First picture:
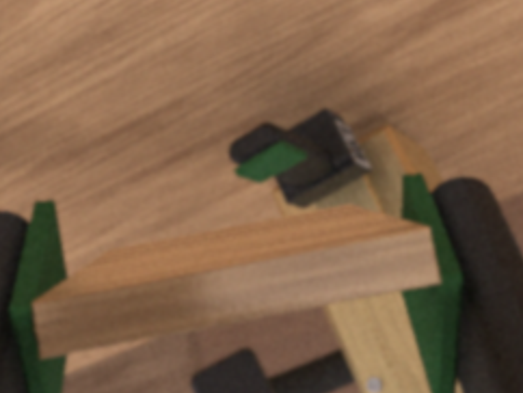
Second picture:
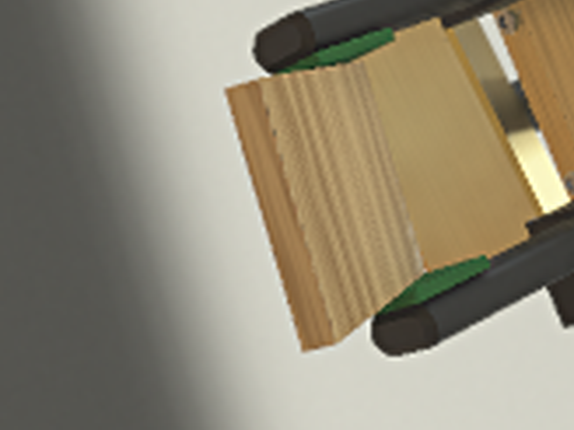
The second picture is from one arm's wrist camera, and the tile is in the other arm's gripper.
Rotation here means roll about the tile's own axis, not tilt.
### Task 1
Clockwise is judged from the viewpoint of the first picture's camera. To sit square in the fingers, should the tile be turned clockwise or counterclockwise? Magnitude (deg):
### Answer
Clockwise, 6 degrees

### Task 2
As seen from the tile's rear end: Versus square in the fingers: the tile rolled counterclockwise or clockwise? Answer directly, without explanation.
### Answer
Counterclockwise
